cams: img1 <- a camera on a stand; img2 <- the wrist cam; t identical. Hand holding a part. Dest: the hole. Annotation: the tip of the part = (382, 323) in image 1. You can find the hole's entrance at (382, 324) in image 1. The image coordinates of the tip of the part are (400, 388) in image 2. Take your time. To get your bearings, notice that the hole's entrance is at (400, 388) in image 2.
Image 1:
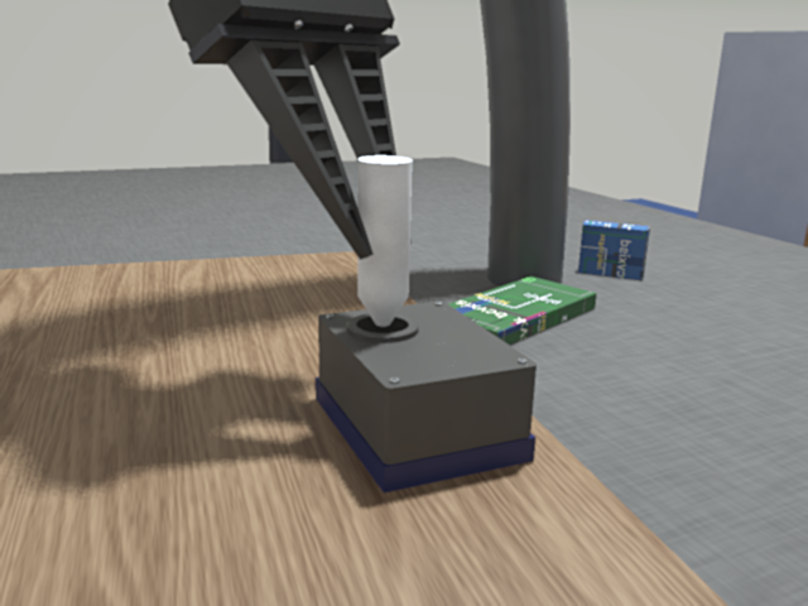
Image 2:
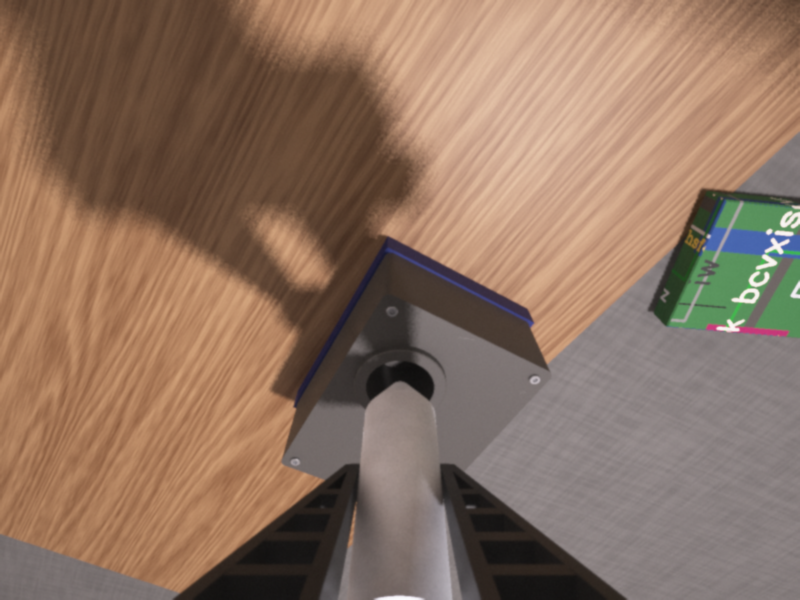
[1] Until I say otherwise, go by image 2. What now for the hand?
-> It's lined up and straight, so push it straight in.
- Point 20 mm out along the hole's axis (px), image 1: (383, 285)
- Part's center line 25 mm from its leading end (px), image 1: (383, 275)
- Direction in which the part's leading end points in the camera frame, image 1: [-0.03, 0.95, 0.32]
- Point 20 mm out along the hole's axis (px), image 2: (400, 427)
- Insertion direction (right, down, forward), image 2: [0.00, -0.50, 0.87]
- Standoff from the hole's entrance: 0 mm
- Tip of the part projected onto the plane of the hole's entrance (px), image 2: (400, 388)
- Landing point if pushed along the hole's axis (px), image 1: (382, 324)
